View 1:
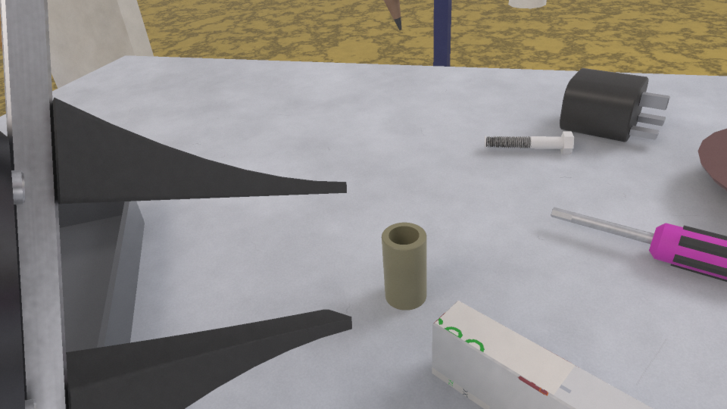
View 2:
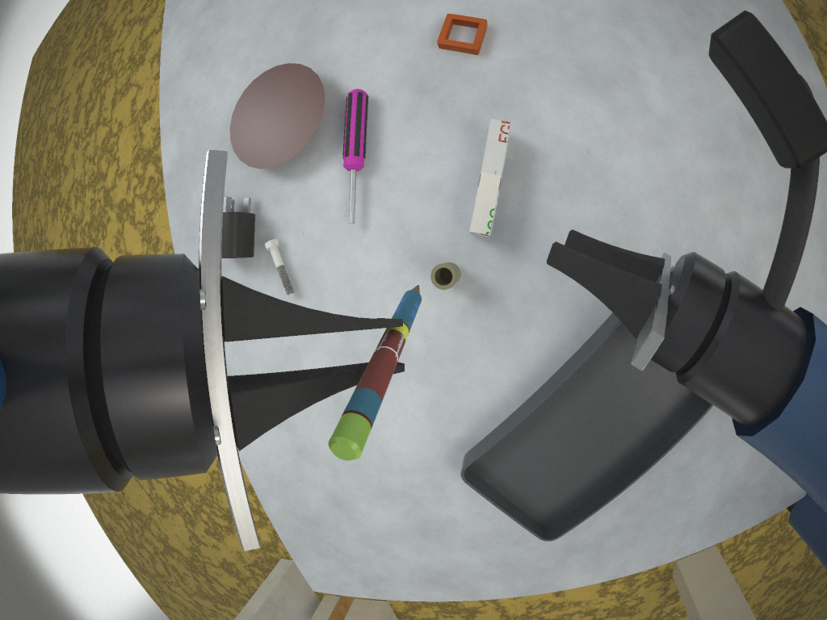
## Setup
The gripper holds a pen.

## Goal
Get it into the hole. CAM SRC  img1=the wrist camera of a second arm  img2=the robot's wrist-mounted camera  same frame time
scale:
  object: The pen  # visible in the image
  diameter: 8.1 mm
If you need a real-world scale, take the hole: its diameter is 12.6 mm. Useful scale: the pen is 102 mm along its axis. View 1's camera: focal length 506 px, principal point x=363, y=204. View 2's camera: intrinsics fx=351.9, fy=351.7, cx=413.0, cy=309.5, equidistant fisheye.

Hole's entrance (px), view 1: x=403, y=235
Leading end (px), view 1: x=400, y=29
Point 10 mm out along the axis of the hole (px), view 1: x=403, y=215
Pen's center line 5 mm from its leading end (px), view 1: x=396, y=14
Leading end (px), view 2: x=418, y=285
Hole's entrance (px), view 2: x=443, y=276
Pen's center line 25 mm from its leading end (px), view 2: x=408, y=308
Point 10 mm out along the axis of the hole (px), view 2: x=441, y=277
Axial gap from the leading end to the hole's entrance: 82.8 mm
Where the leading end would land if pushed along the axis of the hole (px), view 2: x=442, y=275
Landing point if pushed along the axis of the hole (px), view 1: x=406, y=235
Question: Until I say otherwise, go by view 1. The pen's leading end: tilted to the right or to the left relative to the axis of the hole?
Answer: Right
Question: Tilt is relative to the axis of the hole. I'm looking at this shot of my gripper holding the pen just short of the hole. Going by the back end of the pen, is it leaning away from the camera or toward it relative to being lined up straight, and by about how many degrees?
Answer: Away from the camera, 6°
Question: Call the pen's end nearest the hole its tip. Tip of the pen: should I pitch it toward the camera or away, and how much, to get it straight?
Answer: Away, 6°
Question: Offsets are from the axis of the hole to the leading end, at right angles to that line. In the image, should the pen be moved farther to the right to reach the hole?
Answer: No
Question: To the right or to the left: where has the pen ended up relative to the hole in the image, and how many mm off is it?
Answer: To the right, 1.1 mm
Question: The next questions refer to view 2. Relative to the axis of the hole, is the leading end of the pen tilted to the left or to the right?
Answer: Left
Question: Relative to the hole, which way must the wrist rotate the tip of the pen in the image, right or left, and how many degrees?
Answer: Right, 2 degrees
